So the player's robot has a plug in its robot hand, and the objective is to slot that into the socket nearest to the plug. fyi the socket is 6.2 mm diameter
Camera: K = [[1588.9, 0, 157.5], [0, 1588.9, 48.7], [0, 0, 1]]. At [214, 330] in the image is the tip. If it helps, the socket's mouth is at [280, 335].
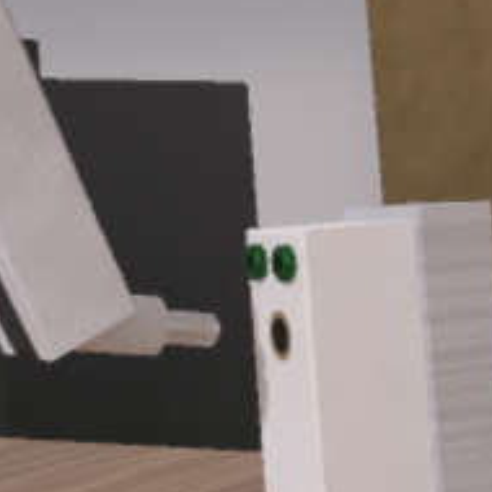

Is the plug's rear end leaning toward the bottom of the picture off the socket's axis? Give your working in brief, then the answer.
Tip at [214, 330]
10 mm back along its center line: [160, 326]
If it were straight, that would be at [159, 336]
The difference has a component of 9.8 px toward the top of the picture
At about 6.14 px/mm, that's 9.8 / 6.14 = 1.6 mm
Its rear end leans asin(1.6 / 10) = 9° that way, so its tip points toward the bottom of the picture
Answer: no
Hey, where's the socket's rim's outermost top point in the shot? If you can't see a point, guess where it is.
[278, 317]
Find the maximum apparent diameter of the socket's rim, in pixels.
37 px
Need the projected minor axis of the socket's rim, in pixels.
16 px
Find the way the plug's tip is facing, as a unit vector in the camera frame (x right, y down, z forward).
[0.90, 0.14, 0.41]
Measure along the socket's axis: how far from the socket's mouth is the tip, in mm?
11.1 mm
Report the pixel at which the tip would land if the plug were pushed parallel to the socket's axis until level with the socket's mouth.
[273, 324]
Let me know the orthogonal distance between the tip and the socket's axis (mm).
2.9 mm
